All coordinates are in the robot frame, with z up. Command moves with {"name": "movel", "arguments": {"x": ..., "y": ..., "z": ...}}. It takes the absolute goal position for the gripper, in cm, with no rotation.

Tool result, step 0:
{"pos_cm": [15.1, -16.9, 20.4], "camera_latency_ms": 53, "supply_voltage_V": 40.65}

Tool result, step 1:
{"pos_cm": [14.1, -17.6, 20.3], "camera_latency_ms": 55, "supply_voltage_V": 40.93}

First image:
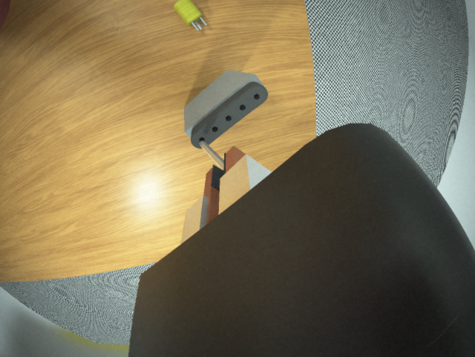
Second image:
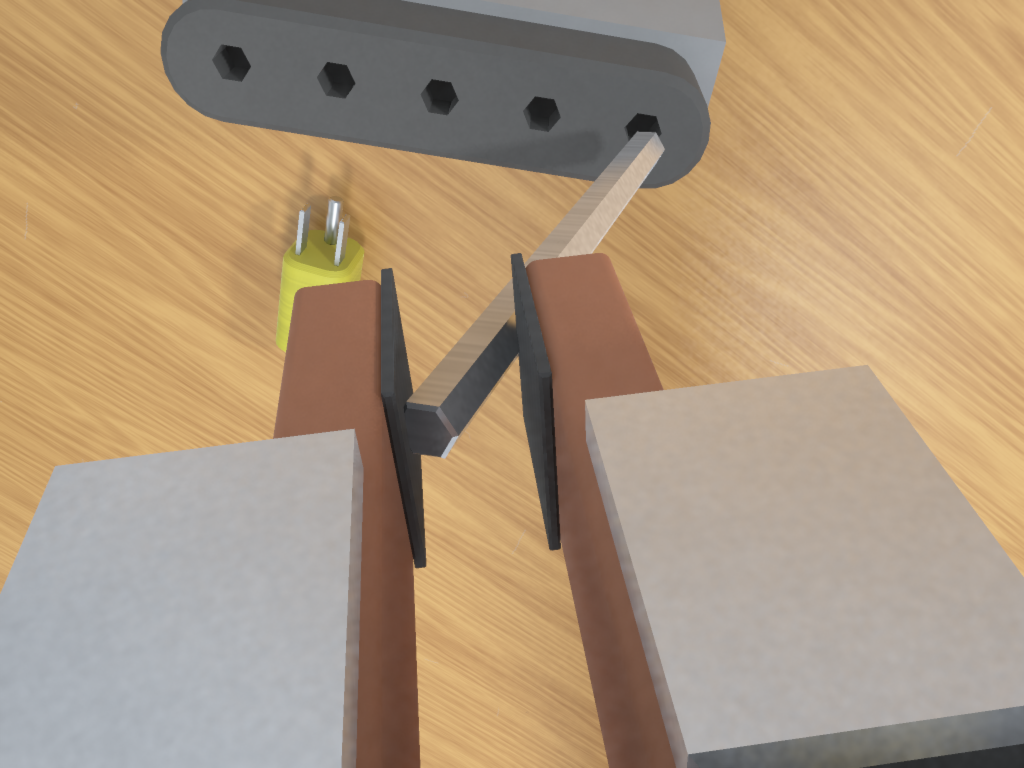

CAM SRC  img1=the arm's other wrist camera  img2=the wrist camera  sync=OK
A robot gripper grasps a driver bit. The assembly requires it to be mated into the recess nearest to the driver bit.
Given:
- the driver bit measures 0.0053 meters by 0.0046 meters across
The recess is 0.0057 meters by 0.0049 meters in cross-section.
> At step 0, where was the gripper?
[15.1, -16.9, 20.4]
